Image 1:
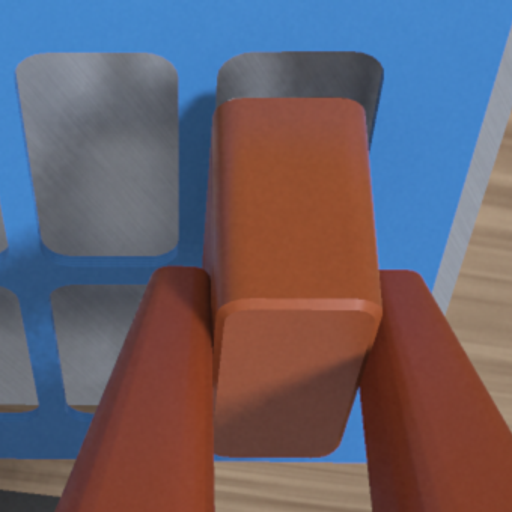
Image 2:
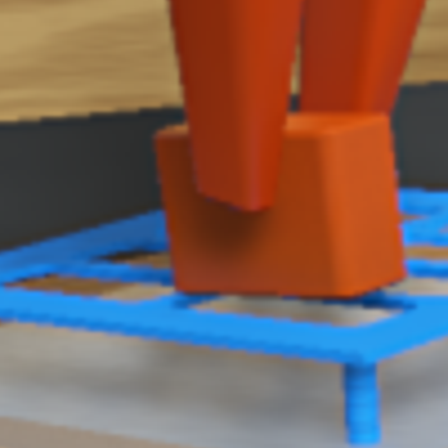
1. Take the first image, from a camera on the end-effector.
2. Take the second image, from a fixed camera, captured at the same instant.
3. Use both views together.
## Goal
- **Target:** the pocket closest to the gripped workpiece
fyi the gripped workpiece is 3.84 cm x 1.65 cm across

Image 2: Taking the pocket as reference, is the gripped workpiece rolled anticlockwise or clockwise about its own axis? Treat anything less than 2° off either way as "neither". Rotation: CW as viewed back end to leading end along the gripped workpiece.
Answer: neither

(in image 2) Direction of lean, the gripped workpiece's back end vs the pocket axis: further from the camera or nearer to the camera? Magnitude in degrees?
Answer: Further, 2°

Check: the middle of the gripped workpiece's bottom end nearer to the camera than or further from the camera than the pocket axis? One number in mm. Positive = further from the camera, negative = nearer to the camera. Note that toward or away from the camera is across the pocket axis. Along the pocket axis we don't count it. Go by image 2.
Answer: 2.2

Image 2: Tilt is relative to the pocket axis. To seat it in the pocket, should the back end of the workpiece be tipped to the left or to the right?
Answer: right

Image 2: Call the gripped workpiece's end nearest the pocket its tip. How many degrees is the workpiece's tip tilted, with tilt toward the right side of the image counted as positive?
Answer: 3°
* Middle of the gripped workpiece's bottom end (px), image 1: (275, 195)
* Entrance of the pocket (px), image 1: (289, 171)
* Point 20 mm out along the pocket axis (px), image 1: (295, 311)
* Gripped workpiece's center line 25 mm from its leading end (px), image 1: (284, 382)
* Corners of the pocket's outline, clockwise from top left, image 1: (217, 51), (389, 50), (347, 267), (210, 267)
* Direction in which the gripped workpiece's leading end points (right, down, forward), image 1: [0.02, -0.89, 0.46]
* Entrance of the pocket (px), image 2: (291, 304)
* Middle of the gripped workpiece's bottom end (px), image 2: (289, 287)
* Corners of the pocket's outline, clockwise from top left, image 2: (158, 305), (233, 283), (427, 303), (355, 328)
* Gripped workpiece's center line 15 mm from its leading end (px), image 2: (277, 193)
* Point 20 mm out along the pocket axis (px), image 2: (282, 179)
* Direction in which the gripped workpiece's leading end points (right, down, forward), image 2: [0.12, 0.97, 0.21]
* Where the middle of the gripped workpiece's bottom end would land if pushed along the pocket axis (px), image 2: (290, 301)
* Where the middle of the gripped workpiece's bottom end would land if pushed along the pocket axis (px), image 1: (275, 179)
